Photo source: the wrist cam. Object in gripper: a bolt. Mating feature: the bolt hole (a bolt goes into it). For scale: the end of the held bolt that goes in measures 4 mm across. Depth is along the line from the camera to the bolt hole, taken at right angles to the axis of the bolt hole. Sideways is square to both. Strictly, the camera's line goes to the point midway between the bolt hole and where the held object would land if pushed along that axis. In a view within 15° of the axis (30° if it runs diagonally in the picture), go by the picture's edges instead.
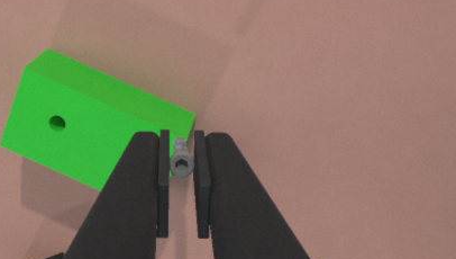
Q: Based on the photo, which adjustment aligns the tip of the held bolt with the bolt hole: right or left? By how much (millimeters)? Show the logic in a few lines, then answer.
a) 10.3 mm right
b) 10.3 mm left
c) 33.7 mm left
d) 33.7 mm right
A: Leading end at (179, 143), bolt hole at (57, 123)
Gap along the axis ≈ 3.6 mm
Pushed straight in, it lands at (181, 138)
Its miss has a component of 113.6 px right
Scale that way ≈ 3.37 px/mm
Offset = 113.6 / 3.37 = 33.7 mm
Answer: c
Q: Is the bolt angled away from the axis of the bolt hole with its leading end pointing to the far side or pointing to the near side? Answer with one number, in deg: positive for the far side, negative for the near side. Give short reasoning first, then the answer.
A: Leading end at (179, 143)
20 mm back along its center line: (180, 158)
If it were straight, that would be at (167, 176)
The difference has a component of 21.1 px to the near side
At about 3.45 px/mm, that's 21.1 / 3.45 = 6.1 mm
Its rear end leans asin(6.1 / 20) = 18° that way, so its leading end points to the far side
Answer: 18
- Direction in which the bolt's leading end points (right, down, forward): [-0.01, -0.10, 0.99]
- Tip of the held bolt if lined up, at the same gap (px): (53, 128)
